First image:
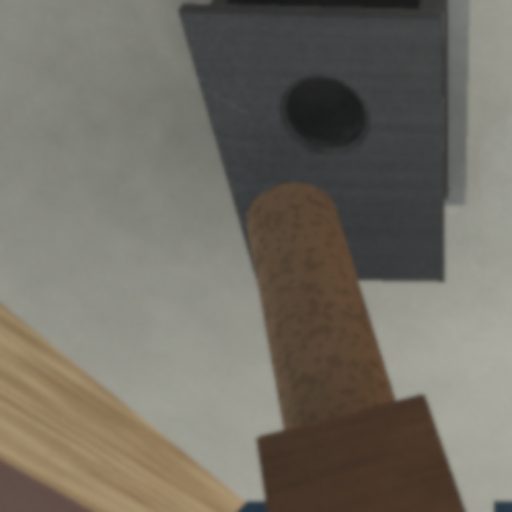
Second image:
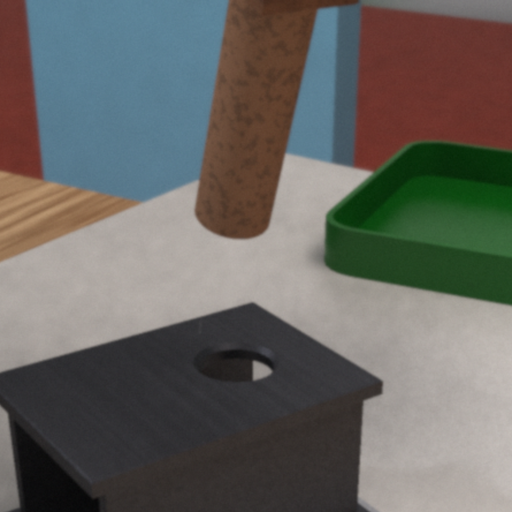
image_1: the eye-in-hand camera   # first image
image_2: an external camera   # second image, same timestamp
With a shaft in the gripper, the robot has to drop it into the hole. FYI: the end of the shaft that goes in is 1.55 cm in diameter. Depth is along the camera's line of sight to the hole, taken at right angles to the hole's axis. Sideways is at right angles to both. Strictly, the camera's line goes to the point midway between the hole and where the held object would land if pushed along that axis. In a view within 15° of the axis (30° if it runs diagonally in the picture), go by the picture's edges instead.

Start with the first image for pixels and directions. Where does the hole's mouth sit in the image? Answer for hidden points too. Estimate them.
[325, 117]

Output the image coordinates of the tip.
[292, 219]

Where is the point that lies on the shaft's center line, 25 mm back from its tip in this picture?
[317, 321]

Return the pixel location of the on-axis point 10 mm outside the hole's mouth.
[317, 144]

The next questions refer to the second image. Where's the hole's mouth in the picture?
[236, 361]

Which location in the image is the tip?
[232, 215]

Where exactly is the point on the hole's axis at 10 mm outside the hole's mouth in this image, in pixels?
[236, 320]

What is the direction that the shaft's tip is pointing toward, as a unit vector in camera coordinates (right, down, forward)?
[-0.21, 0.68, 0.70]

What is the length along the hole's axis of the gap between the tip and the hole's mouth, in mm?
33.1

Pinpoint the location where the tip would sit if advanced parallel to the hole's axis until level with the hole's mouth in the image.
[233, 360]

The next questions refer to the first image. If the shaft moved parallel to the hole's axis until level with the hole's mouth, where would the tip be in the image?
[321, 117]

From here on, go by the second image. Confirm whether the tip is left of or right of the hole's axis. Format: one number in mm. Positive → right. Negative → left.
-0.5

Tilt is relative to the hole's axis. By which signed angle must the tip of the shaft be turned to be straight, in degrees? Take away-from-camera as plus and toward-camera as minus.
-16.2°

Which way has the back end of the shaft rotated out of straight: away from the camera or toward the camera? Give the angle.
Toward the camera, 16.2°

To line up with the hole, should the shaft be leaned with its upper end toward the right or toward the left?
Its upper end should be leaned toward the left.

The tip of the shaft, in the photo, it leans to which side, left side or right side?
left
